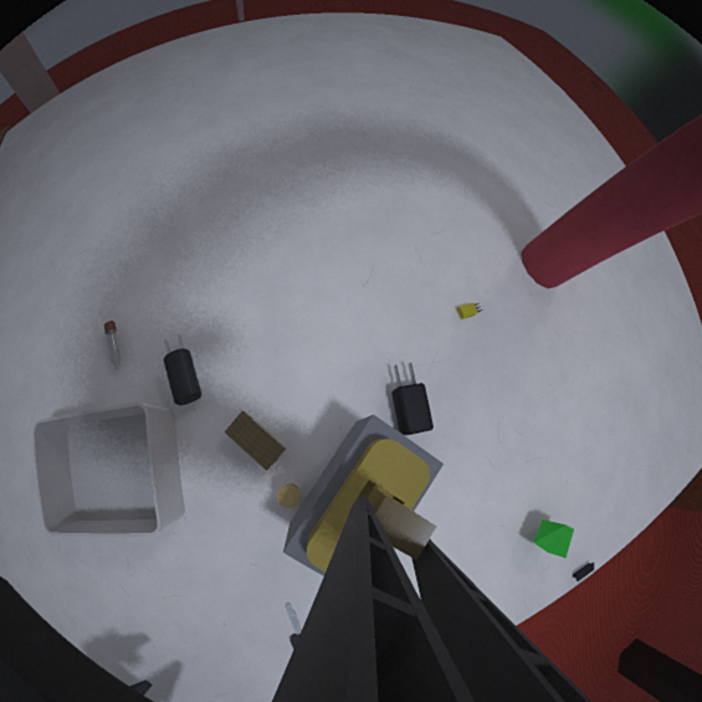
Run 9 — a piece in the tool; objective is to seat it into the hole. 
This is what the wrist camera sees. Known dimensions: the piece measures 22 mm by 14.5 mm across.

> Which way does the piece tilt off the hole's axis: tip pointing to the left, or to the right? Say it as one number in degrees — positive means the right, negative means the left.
6

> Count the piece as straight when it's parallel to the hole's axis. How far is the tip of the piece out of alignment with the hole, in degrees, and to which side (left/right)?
6 degrees, right

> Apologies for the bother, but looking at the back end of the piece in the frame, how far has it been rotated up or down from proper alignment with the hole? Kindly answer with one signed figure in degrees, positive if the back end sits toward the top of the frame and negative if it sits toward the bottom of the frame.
+5°

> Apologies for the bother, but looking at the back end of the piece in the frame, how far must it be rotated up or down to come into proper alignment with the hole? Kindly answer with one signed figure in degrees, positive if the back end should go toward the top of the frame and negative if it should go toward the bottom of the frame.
-5°
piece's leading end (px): (386, 511)
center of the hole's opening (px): (378, 504)
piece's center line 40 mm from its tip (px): (399, 526)
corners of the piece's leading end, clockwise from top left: (374, 487), (412, 510), (396, 535), (359, 513)
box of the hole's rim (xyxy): [351, 479, 404, 528]
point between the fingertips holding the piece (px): (387, 518)
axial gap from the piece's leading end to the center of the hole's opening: 23.6 mm
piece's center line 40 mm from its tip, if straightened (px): (410, 534)
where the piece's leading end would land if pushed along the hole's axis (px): (376, 502)
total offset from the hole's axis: 1.6 mm
